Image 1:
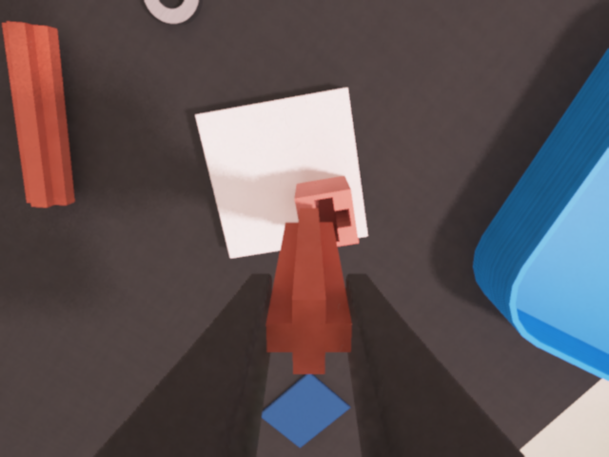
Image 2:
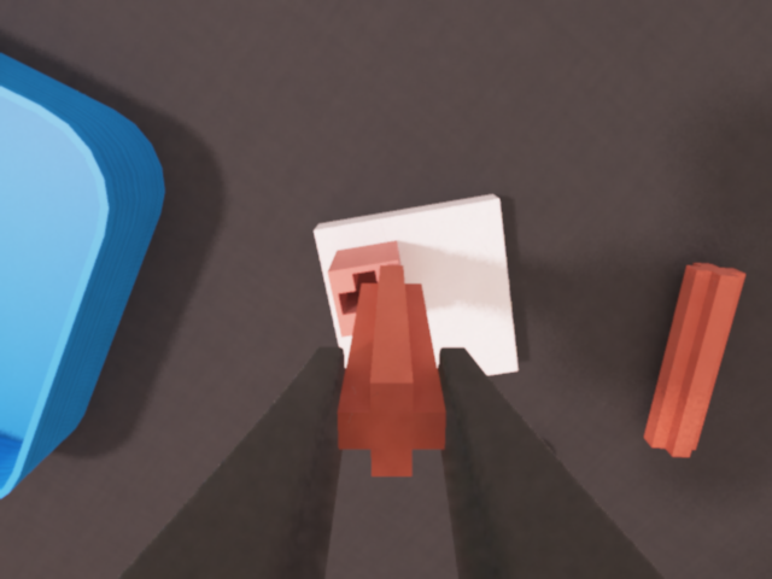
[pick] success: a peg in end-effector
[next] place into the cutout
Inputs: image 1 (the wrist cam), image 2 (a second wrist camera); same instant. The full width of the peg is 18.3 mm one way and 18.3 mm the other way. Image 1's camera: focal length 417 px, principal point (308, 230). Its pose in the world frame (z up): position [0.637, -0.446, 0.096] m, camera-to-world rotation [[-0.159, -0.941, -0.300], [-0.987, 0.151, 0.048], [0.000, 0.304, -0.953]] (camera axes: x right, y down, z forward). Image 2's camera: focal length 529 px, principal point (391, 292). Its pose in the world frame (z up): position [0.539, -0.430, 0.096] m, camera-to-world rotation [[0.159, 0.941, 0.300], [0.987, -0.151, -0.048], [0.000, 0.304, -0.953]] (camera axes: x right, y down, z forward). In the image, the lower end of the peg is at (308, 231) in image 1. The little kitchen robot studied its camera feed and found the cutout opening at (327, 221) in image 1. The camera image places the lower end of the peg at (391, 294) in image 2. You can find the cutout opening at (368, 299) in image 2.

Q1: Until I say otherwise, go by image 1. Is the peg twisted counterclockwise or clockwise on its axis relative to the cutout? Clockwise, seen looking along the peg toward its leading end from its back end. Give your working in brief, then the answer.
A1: Across its leading end, its midline runs from (285, 231) to (332, 231)
Matched to the cutout, that would run from (285, 234) to (332, 227)
So it's rolled about 10° clockwise
=> Clockwise
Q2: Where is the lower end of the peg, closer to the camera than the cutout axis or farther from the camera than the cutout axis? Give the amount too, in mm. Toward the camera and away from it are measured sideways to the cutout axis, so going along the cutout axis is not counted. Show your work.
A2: Image 1: leading end at (308, 231), cutout at (327, 221)
Image 2: leading end at (391, 294), cutout at (368, 299)
Let g be the gap along the axis, d the offset away from image 1's camera, and s the offset to the right in image 1
s ≈ -7.4 mm
In image 1 it looks 2.7 mm out along the axis: 0.29 g + 0.96 d + 0.07 s = 2.7
In image 2 it looks -2.6 mm out along the axis: 0.32 g - 0.93 d + 0.2 s = -2.6
Solving: g = 3.3 mm, d = 2.3 mm
=> Farther, 2.3 mm
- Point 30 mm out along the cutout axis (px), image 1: (330, 247)
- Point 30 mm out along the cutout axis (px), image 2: (364, 336)
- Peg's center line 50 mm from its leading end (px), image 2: (391, 365)
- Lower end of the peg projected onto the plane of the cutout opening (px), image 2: (391, 290)
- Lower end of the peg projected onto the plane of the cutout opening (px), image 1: (308, 228)
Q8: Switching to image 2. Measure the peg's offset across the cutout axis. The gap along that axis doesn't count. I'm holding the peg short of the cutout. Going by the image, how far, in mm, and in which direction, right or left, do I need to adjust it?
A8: 6.9 mm, left
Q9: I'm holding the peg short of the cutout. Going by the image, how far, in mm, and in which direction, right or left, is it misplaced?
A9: 6.9 mm, right
